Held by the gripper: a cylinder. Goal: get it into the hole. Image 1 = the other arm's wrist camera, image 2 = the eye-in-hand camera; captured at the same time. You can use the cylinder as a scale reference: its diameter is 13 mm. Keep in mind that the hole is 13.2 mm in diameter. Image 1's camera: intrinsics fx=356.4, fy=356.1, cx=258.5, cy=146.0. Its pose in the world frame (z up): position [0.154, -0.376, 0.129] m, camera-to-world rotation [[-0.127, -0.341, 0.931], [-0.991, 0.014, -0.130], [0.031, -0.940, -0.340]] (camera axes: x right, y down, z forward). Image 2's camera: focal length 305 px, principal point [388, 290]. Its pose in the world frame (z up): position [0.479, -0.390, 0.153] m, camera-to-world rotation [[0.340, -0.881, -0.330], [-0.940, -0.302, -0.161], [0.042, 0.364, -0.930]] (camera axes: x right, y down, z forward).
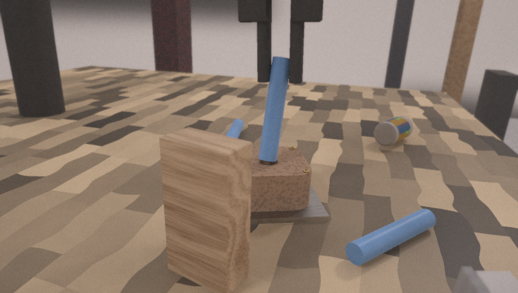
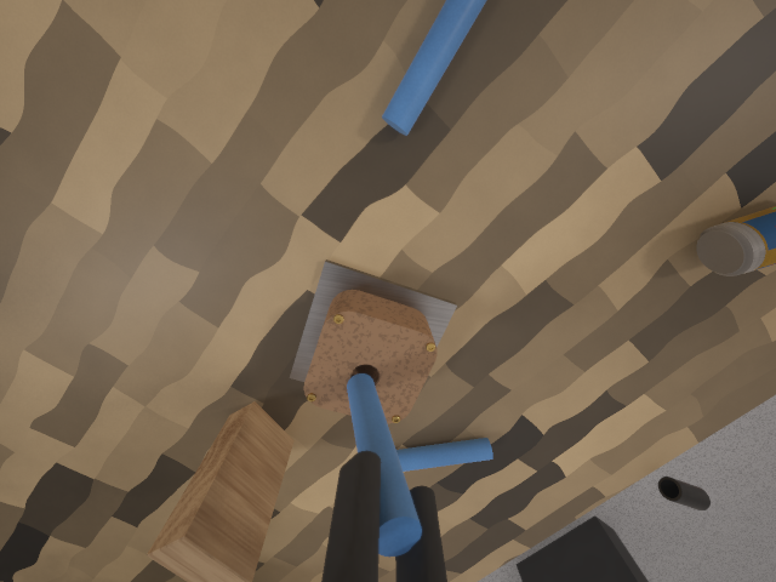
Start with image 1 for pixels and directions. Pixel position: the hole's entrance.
[268, 161]

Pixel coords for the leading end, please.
[267, 159]

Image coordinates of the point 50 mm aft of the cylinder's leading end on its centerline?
[277, 89]

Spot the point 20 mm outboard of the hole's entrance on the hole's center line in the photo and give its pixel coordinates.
[269, 135]

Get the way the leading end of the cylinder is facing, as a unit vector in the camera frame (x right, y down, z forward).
[-0.14, 0.98, 0.16]

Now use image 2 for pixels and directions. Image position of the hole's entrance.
[365, 376]

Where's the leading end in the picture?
[360, 385]

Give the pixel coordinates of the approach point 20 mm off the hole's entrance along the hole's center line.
[364, 406]

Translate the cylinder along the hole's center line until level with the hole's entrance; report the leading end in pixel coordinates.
[360, 381]

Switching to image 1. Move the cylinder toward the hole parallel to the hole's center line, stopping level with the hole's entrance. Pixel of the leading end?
[267, 163]

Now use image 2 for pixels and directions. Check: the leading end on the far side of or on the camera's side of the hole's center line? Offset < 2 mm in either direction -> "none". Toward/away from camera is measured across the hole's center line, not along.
far side

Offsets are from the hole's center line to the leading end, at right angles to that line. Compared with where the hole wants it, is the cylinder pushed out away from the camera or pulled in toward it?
Pushed out

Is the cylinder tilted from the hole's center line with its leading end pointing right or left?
left

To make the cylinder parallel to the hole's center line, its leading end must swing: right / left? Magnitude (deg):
right, 10°

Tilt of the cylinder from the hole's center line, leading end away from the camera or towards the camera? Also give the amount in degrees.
away, 7°

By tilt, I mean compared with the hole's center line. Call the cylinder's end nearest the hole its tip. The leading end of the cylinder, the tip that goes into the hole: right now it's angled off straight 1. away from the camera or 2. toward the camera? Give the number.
1
